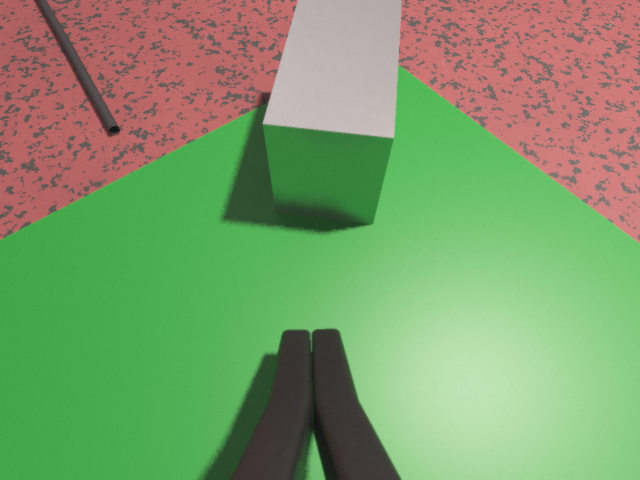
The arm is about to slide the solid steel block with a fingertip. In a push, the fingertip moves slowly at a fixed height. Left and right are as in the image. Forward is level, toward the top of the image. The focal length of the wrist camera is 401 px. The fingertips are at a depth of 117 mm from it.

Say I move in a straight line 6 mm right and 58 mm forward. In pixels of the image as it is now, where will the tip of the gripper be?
[328, 188]

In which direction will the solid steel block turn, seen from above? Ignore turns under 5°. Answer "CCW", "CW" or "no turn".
no turn
